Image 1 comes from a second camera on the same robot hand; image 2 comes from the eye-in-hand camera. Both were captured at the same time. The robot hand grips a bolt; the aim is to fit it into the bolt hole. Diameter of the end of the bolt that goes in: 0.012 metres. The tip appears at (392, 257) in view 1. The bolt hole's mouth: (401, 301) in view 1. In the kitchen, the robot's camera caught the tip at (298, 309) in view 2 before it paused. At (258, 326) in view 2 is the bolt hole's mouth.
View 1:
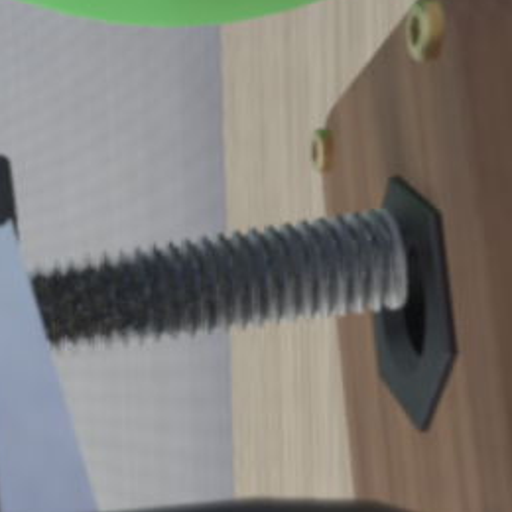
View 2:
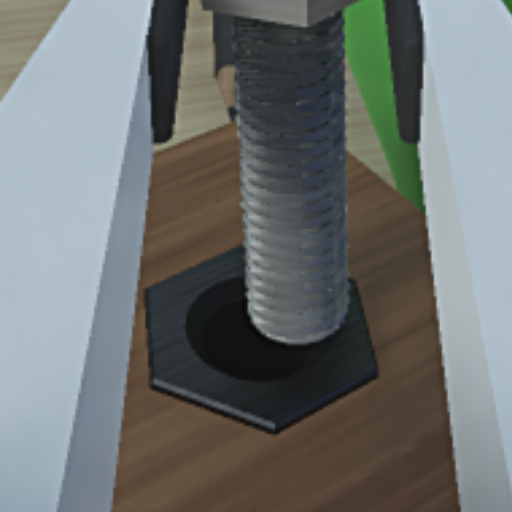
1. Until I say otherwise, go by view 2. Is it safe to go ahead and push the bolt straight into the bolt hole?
No. Swing the bolt's rear end 6° right, pivoting on its tip. Shift the bolt 4.4 mm left and 2.7 mm closer to the camera. Then slide it straight in.
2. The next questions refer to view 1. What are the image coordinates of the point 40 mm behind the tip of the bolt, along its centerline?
(46, 309)
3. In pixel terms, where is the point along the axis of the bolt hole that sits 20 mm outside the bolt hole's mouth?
(225, 310)
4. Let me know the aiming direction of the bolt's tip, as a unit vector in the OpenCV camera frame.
[0.99, -0.15, -0.05]
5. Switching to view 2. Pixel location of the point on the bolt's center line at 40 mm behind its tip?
(288, 22)
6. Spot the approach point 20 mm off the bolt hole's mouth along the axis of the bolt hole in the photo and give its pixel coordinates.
(270, 188)
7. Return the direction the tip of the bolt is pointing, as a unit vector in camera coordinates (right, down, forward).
[0.03, 0.88, 0.47]
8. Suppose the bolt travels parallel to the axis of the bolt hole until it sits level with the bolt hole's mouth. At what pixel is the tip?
(298, 313)
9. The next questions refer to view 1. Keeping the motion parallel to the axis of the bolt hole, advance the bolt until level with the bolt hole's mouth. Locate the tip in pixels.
(399, 256)
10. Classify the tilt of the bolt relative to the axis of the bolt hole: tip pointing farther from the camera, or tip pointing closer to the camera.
Closer
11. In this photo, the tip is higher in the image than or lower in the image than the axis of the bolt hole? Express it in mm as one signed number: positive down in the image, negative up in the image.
-5.1
